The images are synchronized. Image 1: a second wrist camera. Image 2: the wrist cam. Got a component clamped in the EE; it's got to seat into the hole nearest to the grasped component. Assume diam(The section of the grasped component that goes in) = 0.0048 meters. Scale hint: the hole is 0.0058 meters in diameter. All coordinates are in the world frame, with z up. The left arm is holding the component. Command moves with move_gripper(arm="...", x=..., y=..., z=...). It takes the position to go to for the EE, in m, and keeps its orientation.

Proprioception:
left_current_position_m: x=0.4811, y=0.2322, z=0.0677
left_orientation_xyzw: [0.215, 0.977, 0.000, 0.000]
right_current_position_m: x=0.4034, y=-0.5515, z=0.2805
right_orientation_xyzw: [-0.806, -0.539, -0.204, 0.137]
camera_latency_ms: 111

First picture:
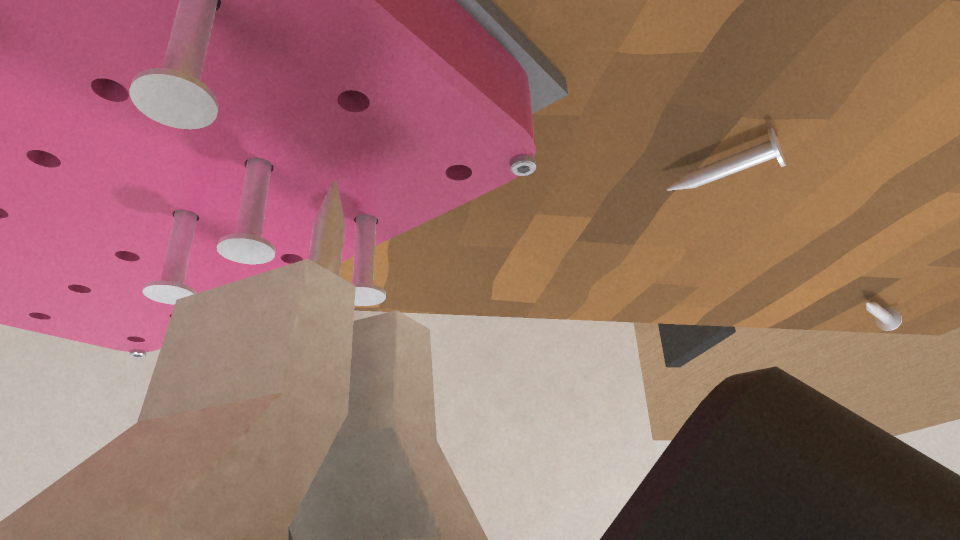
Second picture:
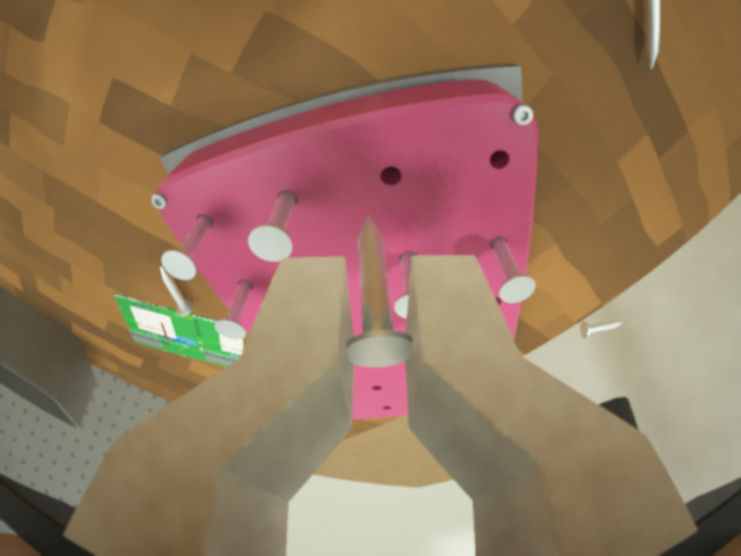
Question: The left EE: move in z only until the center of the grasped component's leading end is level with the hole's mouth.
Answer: move_gripper(arm="left", x=0.4811, y=0.2322, z=0.0459)
